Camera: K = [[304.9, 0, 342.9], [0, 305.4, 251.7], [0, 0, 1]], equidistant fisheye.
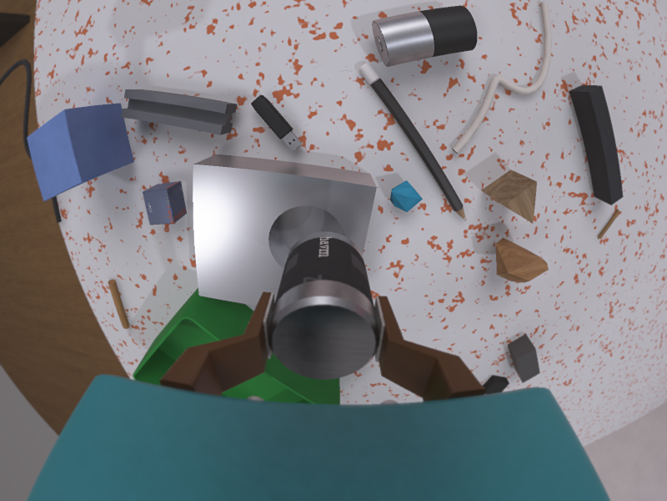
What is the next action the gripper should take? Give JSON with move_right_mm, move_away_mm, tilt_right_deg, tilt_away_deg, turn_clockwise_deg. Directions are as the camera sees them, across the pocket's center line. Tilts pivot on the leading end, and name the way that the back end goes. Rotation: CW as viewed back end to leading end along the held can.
{"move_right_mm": -12.9, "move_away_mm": 2.6, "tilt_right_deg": -2, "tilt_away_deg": 1, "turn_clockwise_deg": 0}
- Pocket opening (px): [306, 243]
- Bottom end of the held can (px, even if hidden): [325, 266]
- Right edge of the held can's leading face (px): [359, 271]
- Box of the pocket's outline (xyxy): [268, 205, 346, 276]
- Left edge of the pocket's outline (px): [268, 237]
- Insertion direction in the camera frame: [-0.01, -0.44, 0.90]
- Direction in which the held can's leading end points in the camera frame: [-0.04, -0.43, 0.90]
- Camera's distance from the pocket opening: 19.8 cm
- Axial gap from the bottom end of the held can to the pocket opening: 31.2 mm
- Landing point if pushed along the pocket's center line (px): [327, 242]
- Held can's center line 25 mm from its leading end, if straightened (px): [323, 291]
